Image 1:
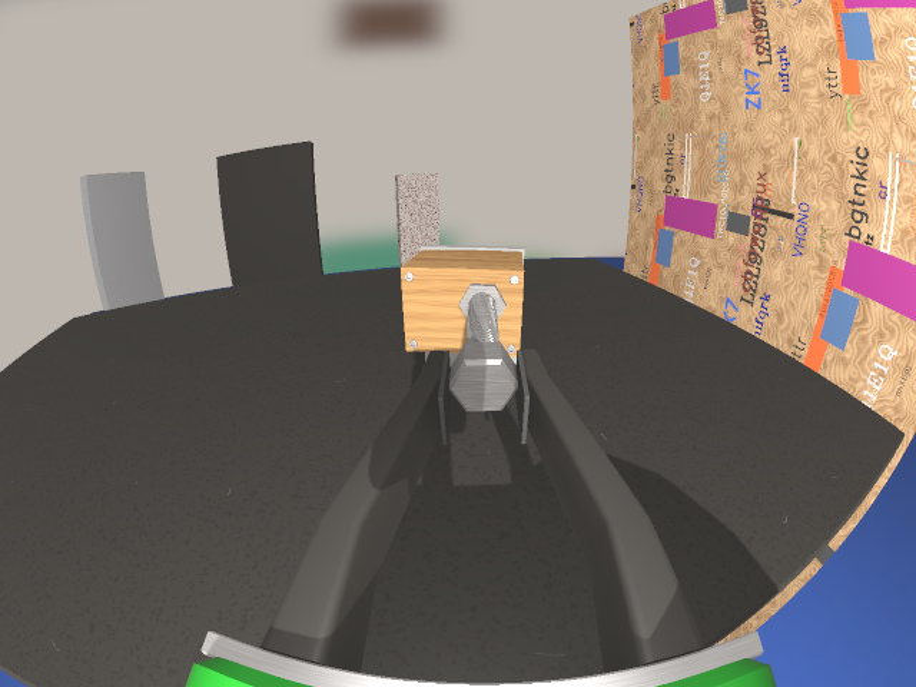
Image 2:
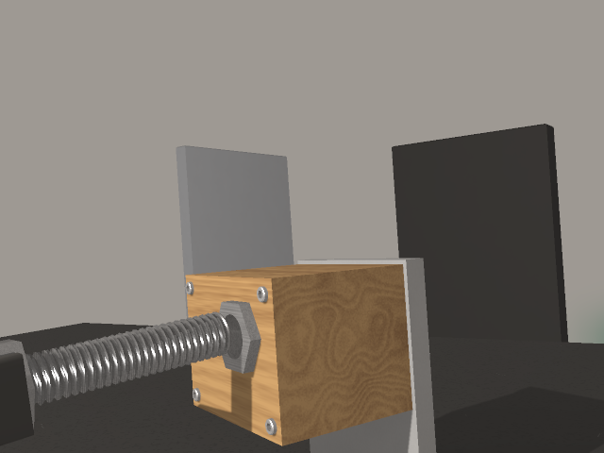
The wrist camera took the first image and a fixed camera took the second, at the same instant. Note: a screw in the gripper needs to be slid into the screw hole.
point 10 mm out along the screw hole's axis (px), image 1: (480, 311)
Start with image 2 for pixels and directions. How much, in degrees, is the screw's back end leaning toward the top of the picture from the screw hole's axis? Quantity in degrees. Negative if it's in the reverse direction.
-5
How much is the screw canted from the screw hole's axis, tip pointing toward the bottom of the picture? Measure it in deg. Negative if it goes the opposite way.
-5
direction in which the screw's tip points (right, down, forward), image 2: [0.77, -0.11, 0.63]
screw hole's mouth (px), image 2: (232, 336)
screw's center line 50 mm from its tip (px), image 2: (81, 367)
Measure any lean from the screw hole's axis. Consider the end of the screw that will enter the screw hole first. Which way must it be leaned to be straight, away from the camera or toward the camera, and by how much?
Toward the camera, 4°
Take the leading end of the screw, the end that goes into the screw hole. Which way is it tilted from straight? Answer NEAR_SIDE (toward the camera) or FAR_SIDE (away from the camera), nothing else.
FAR_SIDE
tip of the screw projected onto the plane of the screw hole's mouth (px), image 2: (231, 331)
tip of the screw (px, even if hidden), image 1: (482, 305)
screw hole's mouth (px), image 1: (482, 305)
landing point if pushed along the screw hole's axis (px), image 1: (482, 302)
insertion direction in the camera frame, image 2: [0.83, -0.05, 0.55]
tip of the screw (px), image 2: (220, 332)
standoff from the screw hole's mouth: 4.6 mm
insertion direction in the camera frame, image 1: [0.14, -0.42, 0.90]
